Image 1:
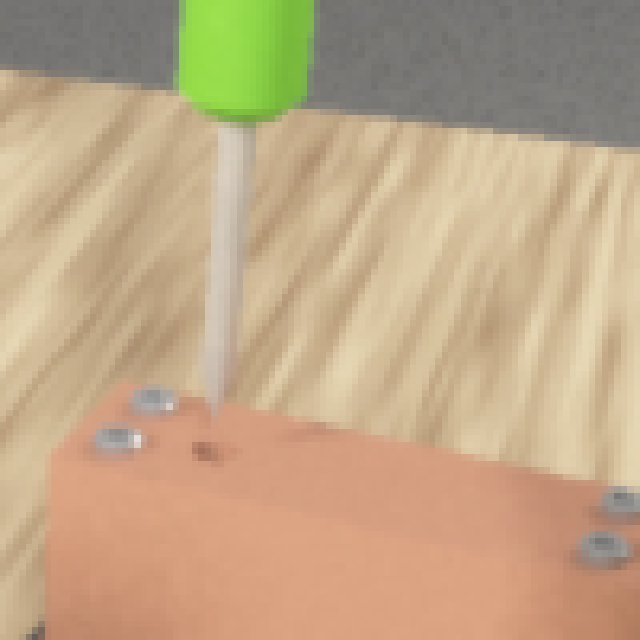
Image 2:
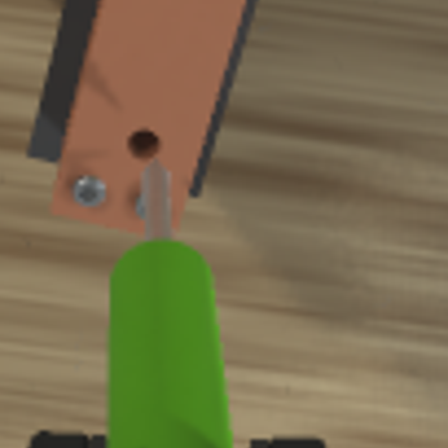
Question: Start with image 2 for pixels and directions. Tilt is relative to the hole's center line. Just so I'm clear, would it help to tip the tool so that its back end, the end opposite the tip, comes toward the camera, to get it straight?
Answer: No
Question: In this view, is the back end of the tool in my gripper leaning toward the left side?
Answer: No
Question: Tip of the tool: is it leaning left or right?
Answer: Left.
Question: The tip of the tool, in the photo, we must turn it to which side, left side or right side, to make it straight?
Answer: right
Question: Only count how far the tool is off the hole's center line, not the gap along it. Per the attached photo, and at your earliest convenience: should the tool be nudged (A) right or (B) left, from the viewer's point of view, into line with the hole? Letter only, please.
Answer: B
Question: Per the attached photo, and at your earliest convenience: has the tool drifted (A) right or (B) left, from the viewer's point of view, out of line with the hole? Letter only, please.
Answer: A
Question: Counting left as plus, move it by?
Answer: 1.7 mm
